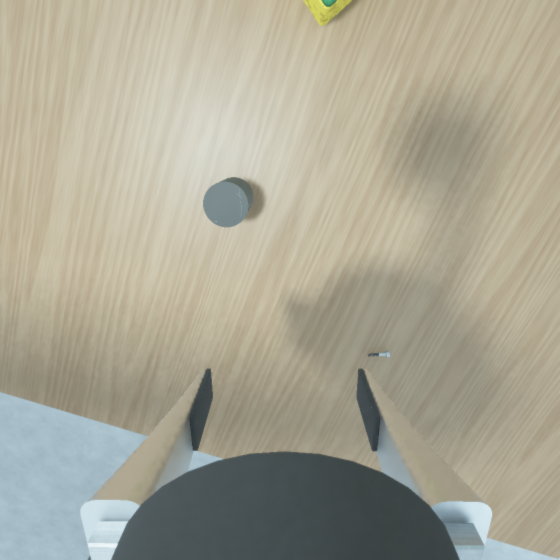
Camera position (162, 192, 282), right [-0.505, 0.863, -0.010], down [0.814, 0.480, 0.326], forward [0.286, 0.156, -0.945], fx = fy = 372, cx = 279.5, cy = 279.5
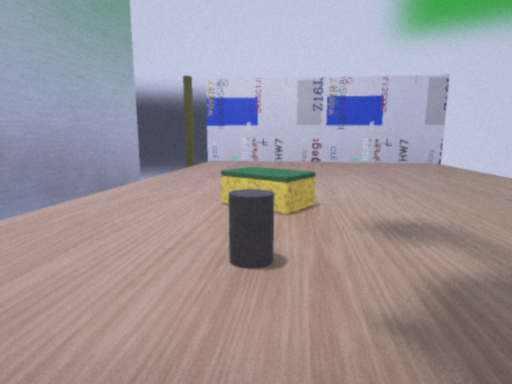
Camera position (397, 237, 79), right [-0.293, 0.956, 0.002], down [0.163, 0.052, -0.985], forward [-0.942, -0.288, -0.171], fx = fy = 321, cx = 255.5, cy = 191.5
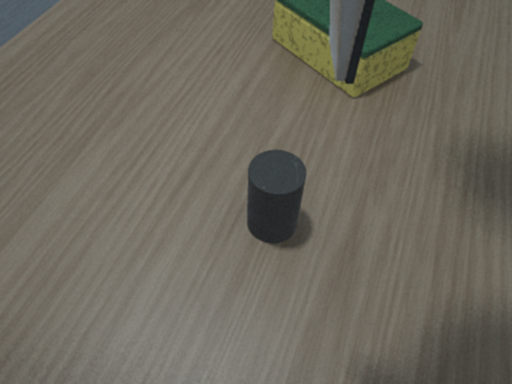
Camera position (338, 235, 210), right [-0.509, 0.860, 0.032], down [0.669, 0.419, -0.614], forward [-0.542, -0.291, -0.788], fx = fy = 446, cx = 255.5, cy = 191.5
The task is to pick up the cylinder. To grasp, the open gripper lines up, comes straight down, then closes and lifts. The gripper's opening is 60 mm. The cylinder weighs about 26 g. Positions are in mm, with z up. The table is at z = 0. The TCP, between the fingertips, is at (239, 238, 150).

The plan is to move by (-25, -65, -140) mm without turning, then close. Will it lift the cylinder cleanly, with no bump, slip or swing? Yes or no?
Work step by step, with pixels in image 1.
Open fingertips: (183, 204) and (265, 204)
Their height above the table: 9 mm
Way in: clear.
The fingers overlap it by 35 mm from their tips.
Width at the pads: 28 mm
Once gripped, the pads press on it head-on.
Weight: about 26 g
Center of mass: (230, 200), 5 mm horizontally from the middle of where it's gripped
The pads can hold that.
Answer: Yes

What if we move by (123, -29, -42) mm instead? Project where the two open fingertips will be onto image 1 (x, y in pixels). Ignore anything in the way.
(90, 470) and (189, 471)

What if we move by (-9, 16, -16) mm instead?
(260, 362) and (392, 362)

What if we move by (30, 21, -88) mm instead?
(244, 353) and (333, 353)

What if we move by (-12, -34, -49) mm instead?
(182, 281) and (298, 281)

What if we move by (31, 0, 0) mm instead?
(180, 434) and (317, 434)

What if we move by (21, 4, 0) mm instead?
(197, 421) and (336, 421)

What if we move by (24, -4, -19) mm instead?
(189, 392) and (314, 392)

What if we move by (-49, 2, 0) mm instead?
(276, 291) and (435, 291)
